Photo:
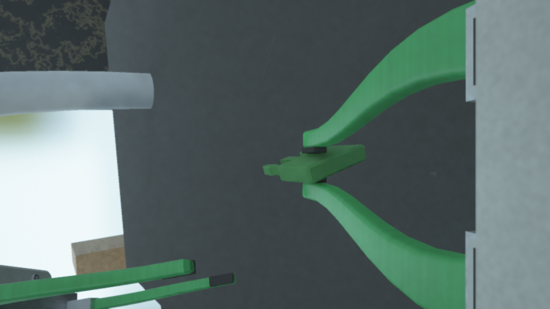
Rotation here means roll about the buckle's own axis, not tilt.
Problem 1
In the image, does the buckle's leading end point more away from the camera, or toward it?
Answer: away
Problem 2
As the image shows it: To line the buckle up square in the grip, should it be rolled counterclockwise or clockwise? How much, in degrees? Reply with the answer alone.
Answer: clockwise, 18 degrees
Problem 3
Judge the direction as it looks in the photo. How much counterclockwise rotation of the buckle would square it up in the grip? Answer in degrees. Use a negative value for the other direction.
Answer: -18
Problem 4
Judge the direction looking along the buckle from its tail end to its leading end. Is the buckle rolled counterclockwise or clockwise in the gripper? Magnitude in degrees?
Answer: counterclockwise, 18 degrees
